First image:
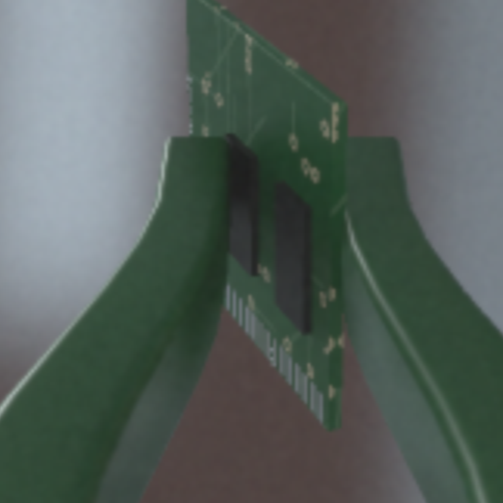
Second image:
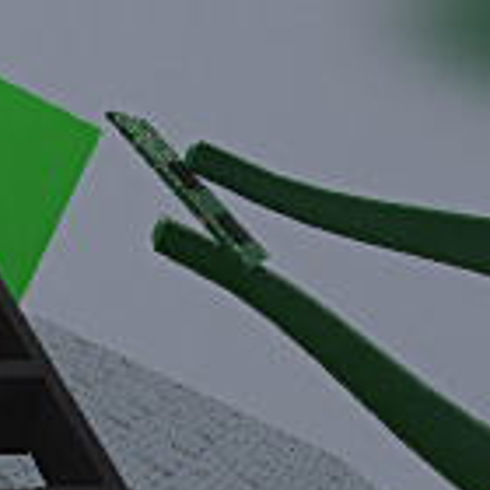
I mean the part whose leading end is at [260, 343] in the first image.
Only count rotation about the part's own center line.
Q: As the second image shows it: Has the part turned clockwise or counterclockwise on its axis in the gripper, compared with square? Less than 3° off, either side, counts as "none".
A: Clockwise
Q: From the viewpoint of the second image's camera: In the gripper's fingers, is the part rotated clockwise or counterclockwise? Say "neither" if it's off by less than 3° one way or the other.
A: Clockwise
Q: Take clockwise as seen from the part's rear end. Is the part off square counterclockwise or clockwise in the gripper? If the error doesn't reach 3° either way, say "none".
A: Counterclockwise
